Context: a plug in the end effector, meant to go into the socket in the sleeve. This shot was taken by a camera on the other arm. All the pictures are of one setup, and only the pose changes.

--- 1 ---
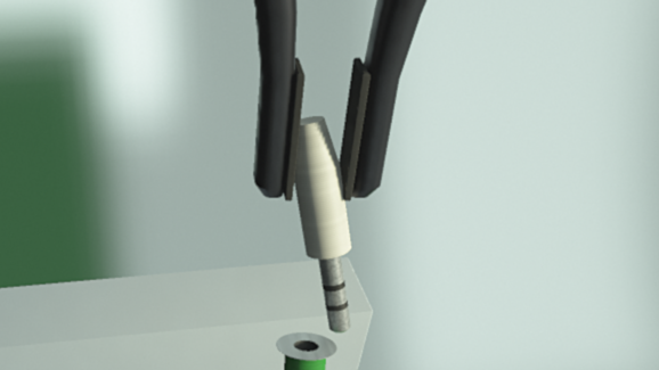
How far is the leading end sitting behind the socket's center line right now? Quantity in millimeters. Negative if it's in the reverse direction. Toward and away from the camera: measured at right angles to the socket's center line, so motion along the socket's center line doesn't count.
6

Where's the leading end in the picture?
(340, 329)

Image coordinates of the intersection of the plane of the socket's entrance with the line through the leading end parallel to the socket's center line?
(340, 331)

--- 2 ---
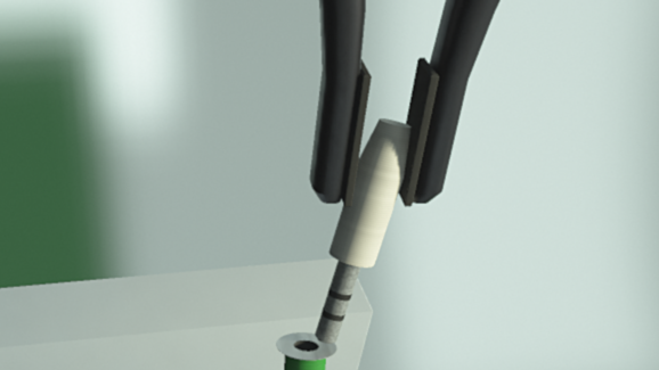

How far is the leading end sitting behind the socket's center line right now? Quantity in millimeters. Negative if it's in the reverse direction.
1

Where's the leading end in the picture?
(324, 340)

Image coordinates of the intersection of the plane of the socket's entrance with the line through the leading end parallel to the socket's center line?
(324, 345)

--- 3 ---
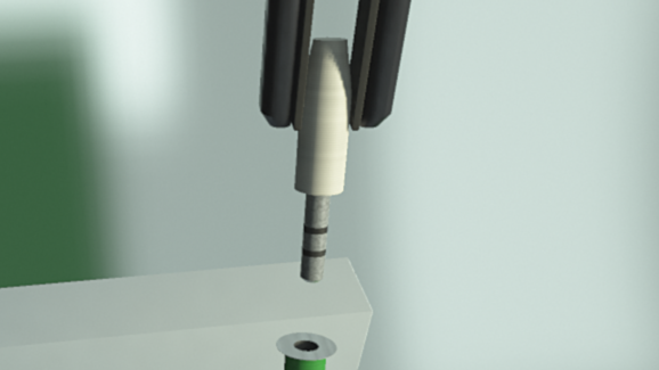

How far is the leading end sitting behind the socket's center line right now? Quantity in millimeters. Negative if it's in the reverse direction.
0

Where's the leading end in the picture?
(311, 279)

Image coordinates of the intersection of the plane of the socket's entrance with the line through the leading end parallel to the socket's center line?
(306, 346)

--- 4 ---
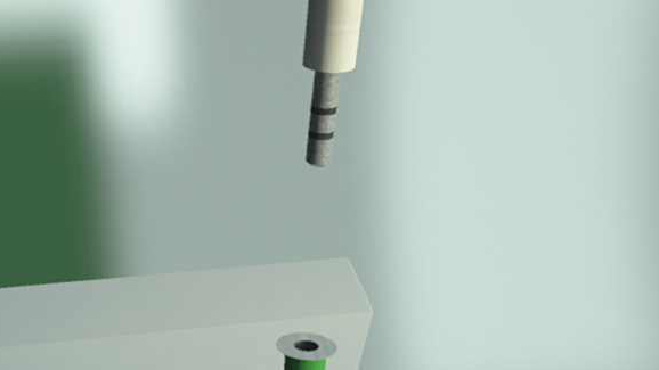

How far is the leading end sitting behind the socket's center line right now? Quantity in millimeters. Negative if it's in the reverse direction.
2

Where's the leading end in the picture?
(317, 164)

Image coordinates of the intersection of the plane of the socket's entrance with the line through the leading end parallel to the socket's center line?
(303, 341)

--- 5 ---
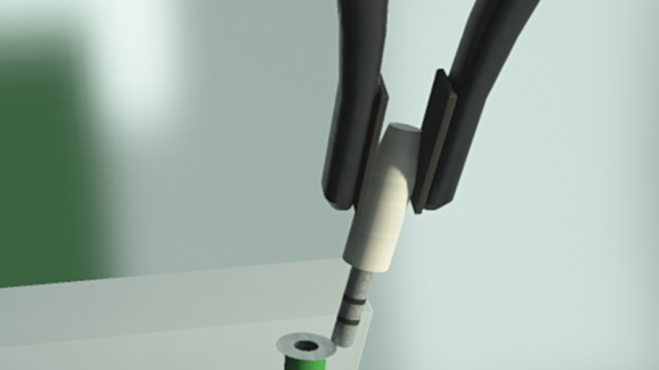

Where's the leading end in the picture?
(340, 344)

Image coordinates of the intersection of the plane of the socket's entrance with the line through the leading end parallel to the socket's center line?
(340, 346)

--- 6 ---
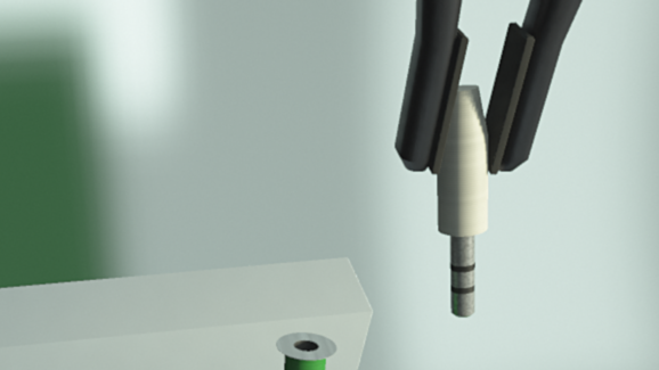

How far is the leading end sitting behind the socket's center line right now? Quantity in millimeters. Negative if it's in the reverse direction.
8

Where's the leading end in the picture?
(462, 314)

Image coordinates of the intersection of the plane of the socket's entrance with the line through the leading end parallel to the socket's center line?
(457, 343)
